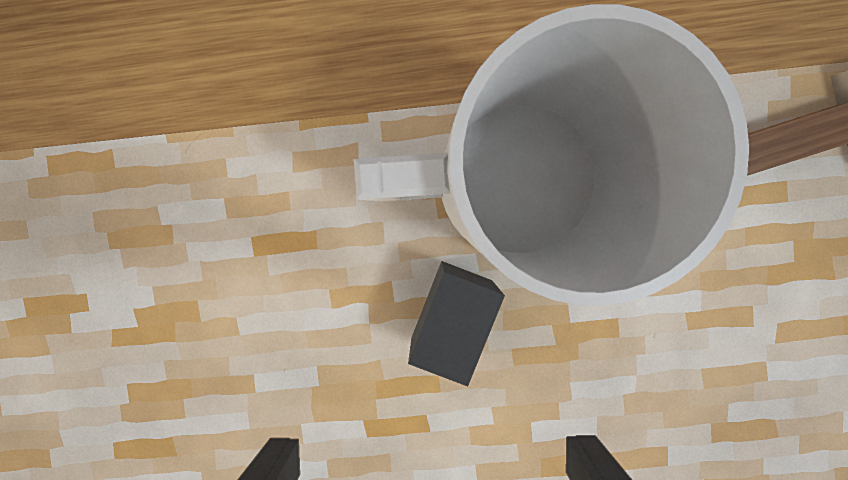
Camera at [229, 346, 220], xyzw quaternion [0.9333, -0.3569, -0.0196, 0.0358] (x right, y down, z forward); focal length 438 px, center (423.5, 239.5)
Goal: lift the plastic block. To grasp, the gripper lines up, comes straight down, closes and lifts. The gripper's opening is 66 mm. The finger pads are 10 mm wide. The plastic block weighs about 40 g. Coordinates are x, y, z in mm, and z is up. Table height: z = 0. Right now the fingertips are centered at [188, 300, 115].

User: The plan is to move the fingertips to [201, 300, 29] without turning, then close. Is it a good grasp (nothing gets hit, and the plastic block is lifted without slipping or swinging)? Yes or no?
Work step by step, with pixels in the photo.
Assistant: Open fingertips: [377, 326] and [526, 324]
Their height above the table: 29 mm
Way in: clear.
The fingers overlap it by 9 mm from their tips.
Width at the pads: 32 mm
Once gripped, the pads press on it about 15° from head-on.
Weight: about 40 g
Center of mass: [453, 318], 0 mm horizontally from the middle of where it's gripped
The pads can hold that.
Answer: Yes
